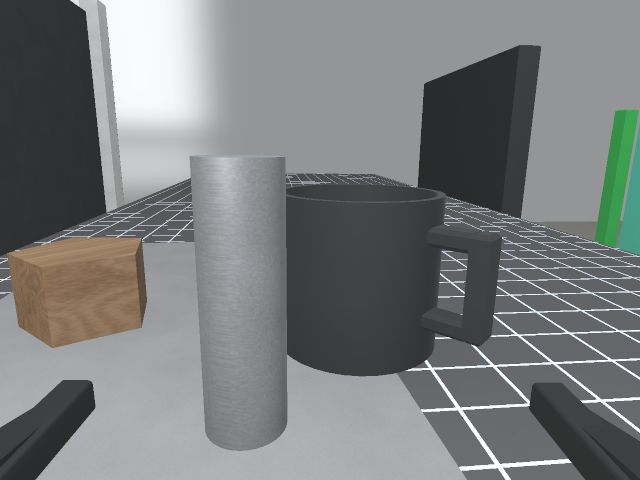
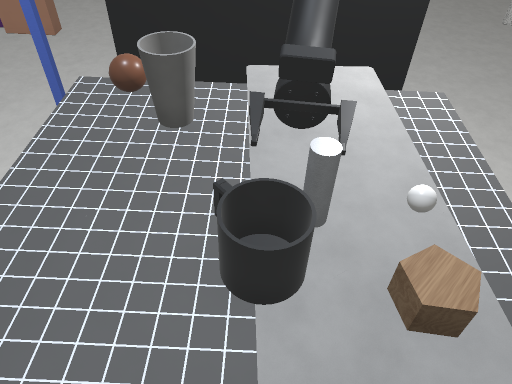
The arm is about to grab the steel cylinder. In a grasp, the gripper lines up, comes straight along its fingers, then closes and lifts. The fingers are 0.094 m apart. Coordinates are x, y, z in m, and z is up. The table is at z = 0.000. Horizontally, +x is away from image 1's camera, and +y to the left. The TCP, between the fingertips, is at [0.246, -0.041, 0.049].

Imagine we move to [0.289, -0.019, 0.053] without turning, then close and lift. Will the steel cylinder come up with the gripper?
No.

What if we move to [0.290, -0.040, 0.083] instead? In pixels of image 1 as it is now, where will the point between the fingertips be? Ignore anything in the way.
[315, 210]

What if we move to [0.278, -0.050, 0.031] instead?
[345, 385]

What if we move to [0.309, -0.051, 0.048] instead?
[344, 295]

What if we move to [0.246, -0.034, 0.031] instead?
[284, 465]

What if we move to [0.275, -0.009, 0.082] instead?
[196, 221]

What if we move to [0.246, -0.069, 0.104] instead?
[465, 132]

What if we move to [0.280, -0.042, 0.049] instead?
[320, 327]

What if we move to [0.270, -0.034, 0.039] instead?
[289, 375]
